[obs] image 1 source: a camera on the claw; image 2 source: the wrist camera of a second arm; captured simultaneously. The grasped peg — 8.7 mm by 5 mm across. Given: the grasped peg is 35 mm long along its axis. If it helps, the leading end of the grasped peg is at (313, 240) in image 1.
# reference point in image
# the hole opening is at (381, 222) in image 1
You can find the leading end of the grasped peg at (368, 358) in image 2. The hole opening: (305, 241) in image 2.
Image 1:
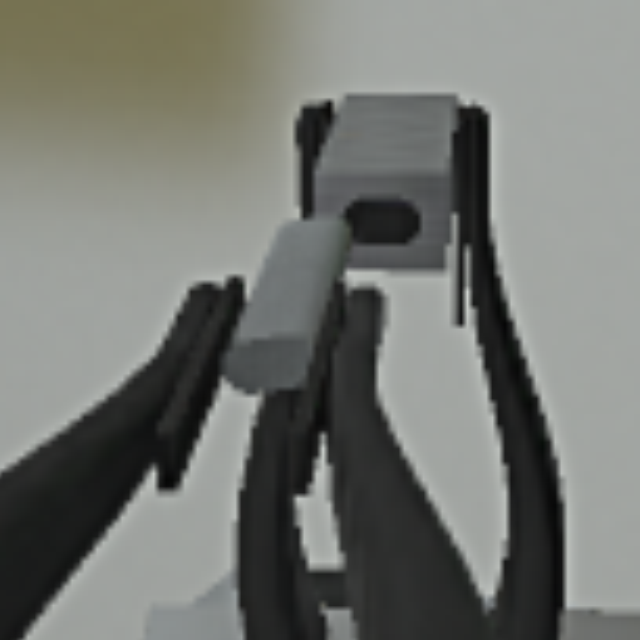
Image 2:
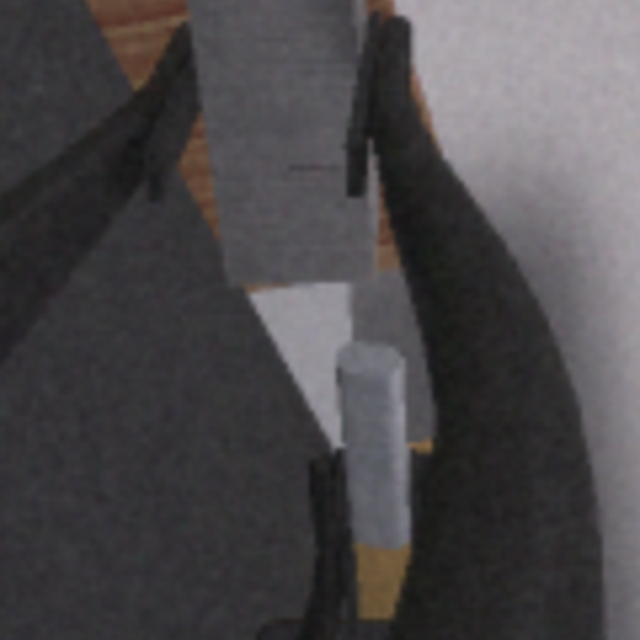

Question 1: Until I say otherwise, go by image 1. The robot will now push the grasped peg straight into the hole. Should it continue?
No. Twist the grasped peg 10.3° clockwise, as seen from its tail end. Move the grasped peg 7 mm to the right and 5 mm away from the viewer. Then slide it straight in.
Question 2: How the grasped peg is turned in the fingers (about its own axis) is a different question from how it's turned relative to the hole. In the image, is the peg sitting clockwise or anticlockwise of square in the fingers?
anticlockwise
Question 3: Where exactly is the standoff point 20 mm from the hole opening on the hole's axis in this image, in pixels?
(369, 275)
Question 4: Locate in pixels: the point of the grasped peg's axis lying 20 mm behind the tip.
(290, 304)
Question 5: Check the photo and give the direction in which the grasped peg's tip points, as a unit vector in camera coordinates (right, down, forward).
[-0.01, -0.22, 0.98]
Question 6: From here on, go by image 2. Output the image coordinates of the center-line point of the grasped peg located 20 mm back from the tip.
(375, 460)
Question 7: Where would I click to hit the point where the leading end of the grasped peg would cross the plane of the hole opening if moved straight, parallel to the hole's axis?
(355, 199)
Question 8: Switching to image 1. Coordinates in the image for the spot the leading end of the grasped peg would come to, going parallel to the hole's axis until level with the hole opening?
(337, 170)
